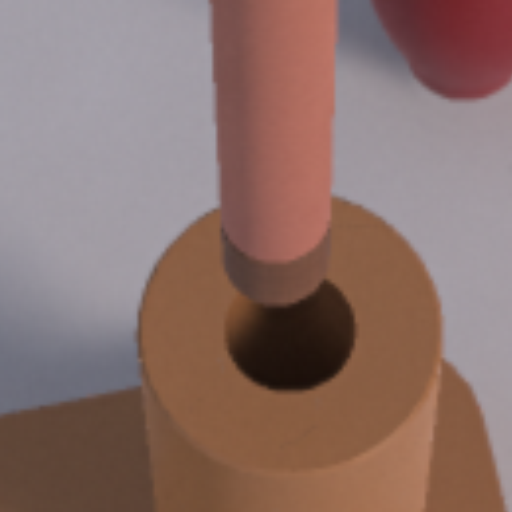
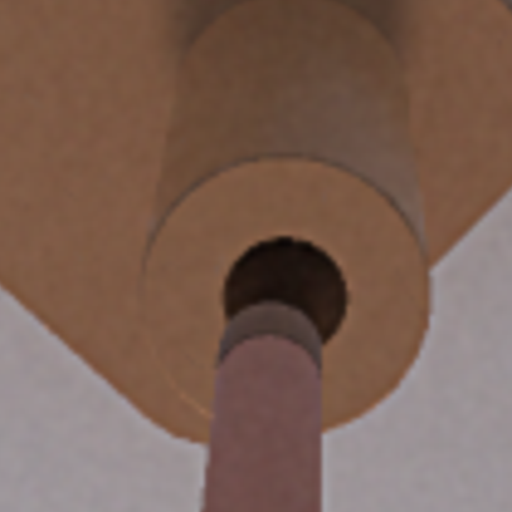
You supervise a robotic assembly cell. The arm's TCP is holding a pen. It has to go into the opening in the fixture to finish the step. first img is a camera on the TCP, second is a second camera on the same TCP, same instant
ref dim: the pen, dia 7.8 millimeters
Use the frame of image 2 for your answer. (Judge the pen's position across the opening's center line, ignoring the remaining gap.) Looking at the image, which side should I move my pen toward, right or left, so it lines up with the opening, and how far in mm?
Right, 1.0 mm
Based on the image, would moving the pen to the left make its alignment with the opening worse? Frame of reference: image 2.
Yes
